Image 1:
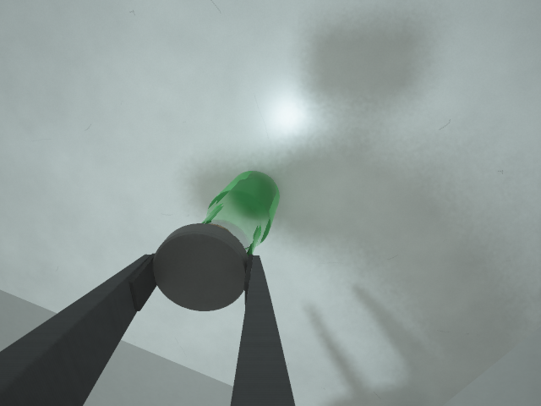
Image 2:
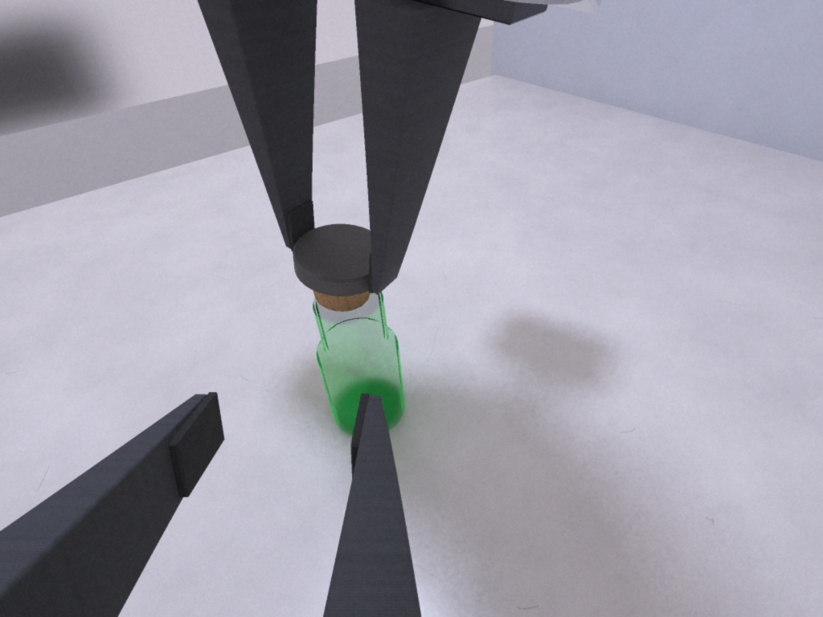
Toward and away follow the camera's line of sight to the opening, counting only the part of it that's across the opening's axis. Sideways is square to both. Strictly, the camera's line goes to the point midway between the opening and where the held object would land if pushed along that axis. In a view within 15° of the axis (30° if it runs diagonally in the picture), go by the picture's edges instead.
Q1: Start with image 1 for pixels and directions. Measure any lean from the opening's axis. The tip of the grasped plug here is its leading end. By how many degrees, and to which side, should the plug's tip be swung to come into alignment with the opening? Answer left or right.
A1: 6 degrees, right

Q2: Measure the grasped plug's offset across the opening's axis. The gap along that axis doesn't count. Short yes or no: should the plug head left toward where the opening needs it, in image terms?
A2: No

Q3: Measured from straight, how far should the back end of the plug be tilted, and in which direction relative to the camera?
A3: 7°, away from the camera

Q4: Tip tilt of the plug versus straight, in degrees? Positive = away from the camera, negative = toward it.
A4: +7°
